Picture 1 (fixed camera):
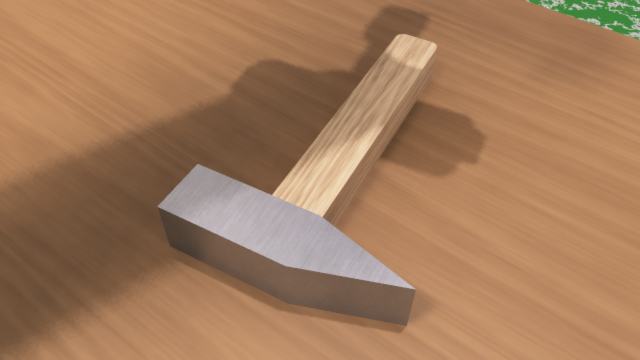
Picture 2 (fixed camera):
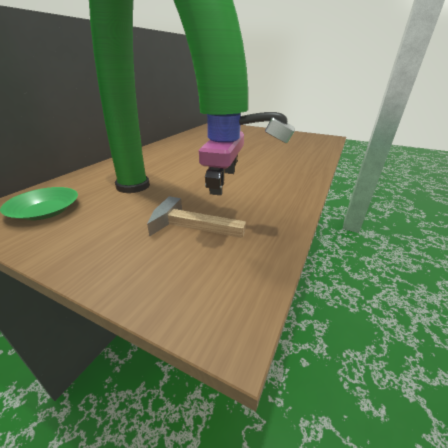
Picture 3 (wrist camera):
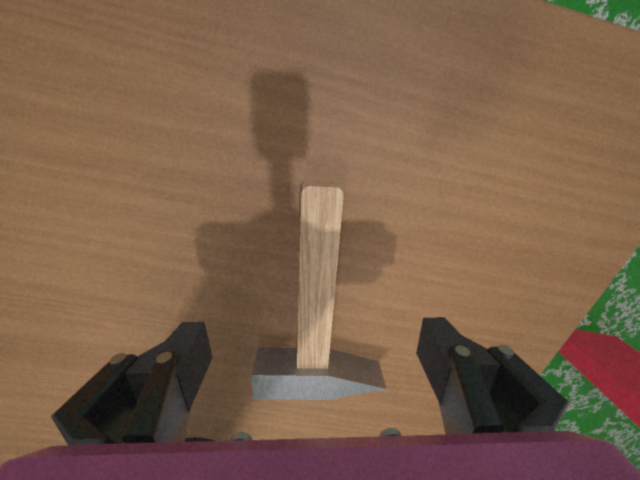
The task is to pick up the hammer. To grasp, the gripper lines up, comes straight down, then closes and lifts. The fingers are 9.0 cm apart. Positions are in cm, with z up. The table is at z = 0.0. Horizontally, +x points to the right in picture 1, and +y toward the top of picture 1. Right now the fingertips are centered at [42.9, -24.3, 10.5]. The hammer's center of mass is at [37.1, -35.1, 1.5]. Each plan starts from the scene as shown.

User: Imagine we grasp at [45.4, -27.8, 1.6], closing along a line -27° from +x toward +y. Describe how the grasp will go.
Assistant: A finger hits the hammer on the way in.

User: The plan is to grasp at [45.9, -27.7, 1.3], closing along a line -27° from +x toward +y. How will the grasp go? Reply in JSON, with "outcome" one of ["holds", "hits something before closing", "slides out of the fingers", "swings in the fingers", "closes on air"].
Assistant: {"outcome": "hits something before closing"}

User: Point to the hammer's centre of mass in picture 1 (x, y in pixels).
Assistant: [276, 231]

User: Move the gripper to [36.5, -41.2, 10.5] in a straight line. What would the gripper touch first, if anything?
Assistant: Nothing

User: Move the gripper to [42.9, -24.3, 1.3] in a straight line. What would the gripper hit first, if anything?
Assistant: Nothing
